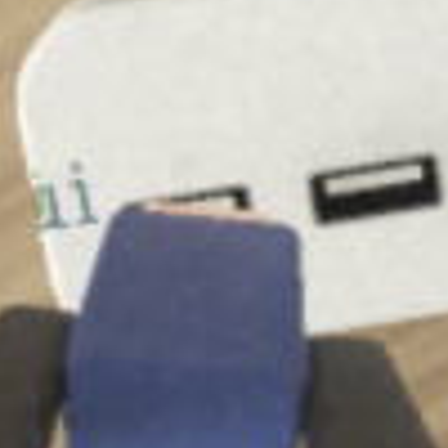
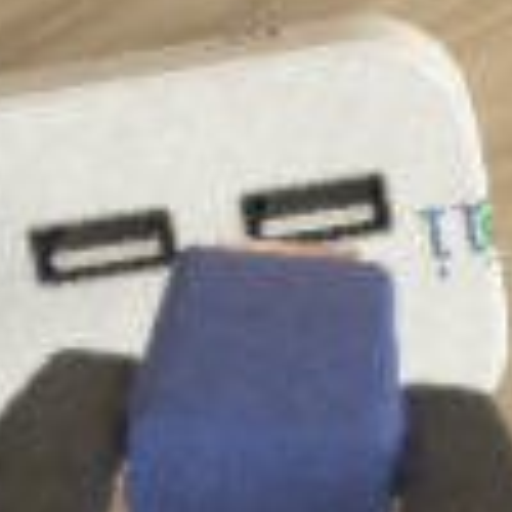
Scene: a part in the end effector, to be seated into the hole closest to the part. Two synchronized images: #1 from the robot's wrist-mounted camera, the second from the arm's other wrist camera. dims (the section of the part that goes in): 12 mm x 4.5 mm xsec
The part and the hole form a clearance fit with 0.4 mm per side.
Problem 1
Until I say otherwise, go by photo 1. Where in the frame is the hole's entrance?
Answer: [188, 220]
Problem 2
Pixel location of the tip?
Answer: [206, 229]
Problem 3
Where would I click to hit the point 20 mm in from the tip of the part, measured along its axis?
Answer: [197, 296]
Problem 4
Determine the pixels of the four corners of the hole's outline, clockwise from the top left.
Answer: [120, 205], [246, 185], [255, 235], [130, 255]
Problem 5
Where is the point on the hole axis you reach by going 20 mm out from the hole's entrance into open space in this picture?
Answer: [177, 282]
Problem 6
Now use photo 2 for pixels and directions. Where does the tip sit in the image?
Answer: [286, 267]
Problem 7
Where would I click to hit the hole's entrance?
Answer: [315, 213]
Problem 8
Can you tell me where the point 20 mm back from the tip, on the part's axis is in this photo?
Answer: [276, 345]
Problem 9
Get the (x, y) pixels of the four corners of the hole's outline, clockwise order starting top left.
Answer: [238, 196], [382, 172], [392, 230], [249, 253]
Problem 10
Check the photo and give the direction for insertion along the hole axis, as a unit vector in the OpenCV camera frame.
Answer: [-0.02, -0.16, 0.99]
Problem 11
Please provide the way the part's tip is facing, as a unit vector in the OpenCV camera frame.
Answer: [-0.02, -0.16, 0.99]
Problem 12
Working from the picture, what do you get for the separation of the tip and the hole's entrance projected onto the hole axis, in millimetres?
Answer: 10 mm
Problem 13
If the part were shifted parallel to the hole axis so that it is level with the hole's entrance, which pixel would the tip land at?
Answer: [290, 235]
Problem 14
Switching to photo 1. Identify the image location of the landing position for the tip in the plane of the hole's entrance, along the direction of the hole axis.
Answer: [210, 201]
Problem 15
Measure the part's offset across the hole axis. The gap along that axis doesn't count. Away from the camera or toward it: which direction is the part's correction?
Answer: Away from the camera.
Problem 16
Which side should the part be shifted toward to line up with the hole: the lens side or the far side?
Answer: the far side
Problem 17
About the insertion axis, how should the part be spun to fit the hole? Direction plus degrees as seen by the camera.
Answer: CCW 15.2°
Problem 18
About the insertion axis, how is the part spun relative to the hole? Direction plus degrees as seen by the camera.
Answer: CW 15.2°
